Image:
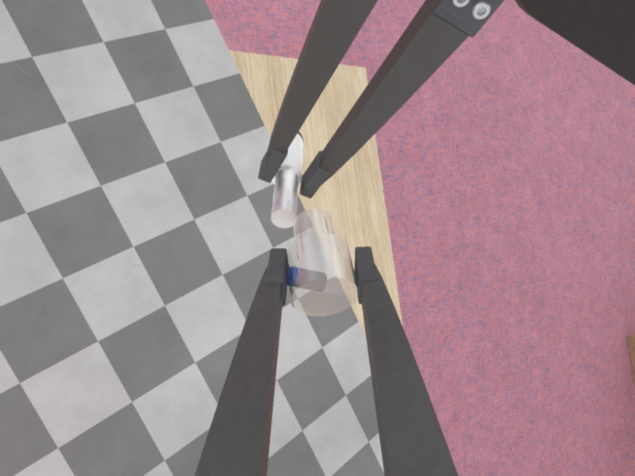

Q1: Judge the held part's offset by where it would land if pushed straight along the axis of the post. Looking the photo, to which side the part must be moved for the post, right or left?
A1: Left

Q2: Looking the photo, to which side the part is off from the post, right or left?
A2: Right

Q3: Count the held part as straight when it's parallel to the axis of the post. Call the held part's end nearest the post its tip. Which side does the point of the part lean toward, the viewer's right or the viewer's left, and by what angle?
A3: The viewer's left, 7°

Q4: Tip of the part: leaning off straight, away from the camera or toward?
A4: Toward
